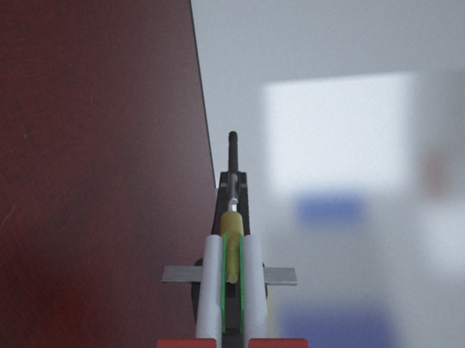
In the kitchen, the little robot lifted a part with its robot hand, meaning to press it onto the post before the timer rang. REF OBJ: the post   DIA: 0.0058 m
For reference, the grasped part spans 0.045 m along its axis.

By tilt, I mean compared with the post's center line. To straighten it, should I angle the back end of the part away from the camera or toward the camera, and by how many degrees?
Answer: Away from the camera, 14.7 degrees
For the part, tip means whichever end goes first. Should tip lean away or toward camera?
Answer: toward
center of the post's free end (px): [233, 202]
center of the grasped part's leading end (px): [231, 219]
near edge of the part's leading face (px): [231, 210]
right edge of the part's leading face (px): [242, 219]
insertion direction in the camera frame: [0.00, -0.60, 0.80]
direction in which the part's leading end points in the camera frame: [-0.02, -0.38, 0.92]
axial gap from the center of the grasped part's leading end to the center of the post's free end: 14.6 mm
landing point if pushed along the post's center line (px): [231, 202]
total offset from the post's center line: 1.2 mm
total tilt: 14.7°
